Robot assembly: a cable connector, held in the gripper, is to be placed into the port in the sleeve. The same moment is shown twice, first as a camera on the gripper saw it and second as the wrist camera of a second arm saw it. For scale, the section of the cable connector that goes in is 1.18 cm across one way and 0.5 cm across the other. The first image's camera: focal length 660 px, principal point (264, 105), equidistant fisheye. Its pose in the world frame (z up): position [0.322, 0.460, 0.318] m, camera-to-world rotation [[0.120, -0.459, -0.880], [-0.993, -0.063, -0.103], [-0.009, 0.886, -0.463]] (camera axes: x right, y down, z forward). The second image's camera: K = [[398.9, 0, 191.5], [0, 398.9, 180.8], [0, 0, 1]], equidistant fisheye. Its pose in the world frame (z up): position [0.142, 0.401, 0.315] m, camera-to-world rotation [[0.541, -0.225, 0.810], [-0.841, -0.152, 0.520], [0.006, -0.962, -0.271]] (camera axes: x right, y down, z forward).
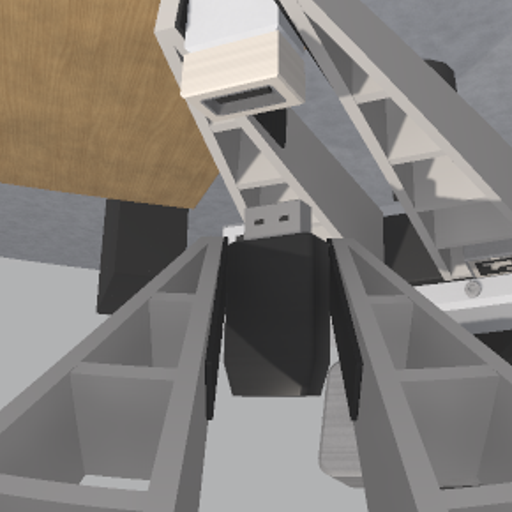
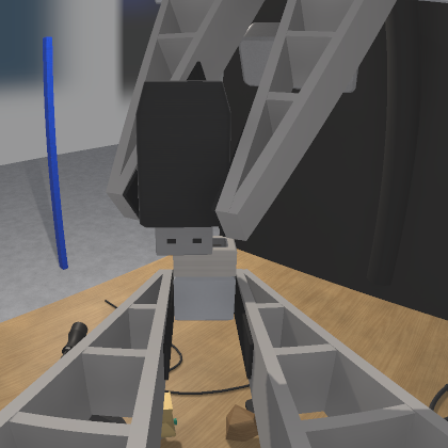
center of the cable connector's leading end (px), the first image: (277, 206)
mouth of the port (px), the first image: (243, 101)
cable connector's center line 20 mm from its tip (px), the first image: (277, 311)
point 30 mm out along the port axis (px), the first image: (237, 286)
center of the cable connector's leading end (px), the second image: (183, 250)
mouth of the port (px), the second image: (204, 242)
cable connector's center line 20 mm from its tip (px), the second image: (183, 158)
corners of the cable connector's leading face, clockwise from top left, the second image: (156, 245), (210, 244), (212, 255), (156, 256)
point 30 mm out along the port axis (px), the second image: (205, 135)
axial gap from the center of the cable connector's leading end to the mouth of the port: 9 mm
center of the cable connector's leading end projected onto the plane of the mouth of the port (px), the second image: (184, 288)
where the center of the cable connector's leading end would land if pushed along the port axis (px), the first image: (278, 160)
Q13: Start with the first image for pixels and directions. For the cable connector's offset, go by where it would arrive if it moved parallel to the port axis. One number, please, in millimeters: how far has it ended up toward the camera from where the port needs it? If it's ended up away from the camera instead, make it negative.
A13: -24 mm
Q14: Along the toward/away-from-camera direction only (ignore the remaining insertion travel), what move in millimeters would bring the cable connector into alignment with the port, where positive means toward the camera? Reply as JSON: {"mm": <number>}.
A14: {"mm": 24}
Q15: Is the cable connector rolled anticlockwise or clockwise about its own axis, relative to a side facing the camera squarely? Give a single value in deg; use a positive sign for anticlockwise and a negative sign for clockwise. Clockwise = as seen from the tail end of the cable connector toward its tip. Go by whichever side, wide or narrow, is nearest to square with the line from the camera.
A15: 28
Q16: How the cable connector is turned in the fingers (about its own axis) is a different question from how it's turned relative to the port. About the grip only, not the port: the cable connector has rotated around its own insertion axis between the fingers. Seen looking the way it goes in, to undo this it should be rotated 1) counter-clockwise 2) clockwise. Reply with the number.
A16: 2
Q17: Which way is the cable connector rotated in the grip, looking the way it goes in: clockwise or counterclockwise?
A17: counterclockwise
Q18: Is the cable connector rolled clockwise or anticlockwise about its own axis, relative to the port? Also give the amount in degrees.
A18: 3° anticlockwise
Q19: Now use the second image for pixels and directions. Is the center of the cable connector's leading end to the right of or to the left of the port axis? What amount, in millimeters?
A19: 5 mm left
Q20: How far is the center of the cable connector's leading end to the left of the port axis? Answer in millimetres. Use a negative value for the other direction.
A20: 5
